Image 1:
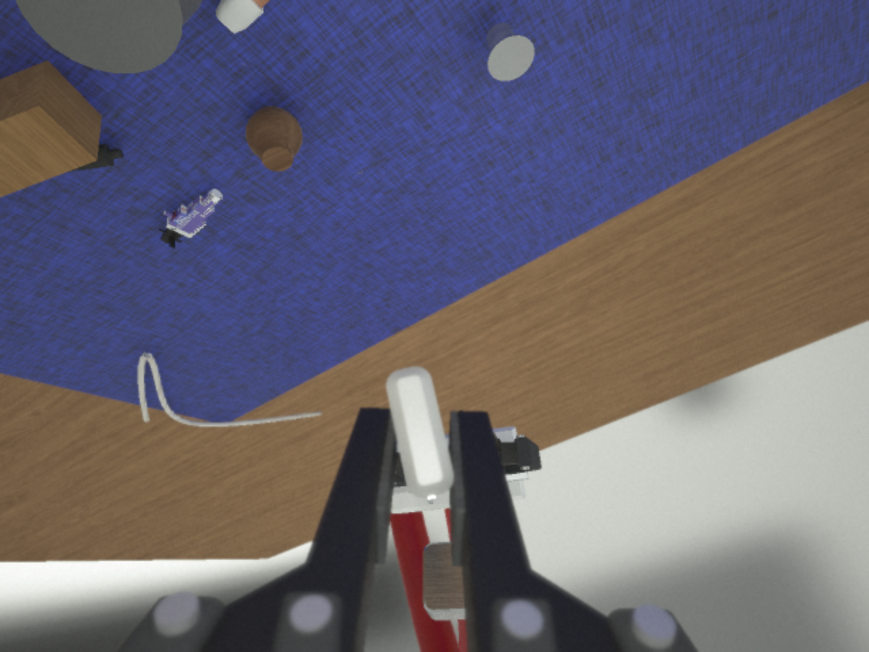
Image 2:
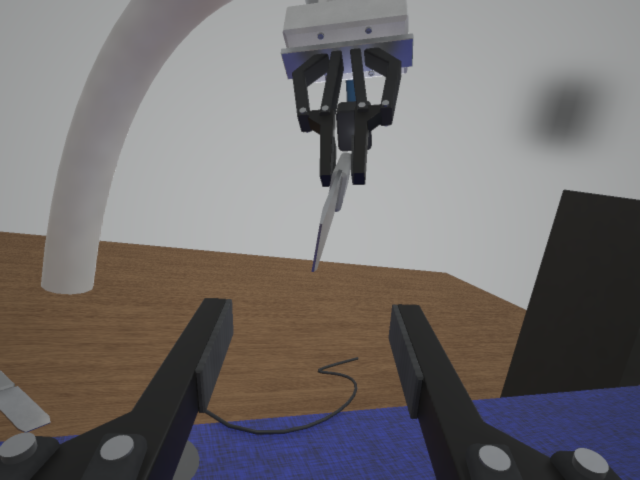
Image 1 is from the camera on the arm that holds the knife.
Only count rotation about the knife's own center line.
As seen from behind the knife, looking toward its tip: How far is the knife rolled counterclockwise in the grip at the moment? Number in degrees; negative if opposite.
15

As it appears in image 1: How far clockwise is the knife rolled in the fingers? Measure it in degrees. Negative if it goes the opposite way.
-15

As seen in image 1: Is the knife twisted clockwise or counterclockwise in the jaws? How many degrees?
Counterclockwise, 15 degrees

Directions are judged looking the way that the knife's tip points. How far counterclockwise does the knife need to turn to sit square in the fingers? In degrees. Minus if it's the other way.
-15

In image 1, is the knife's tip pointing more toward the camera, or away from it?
Away
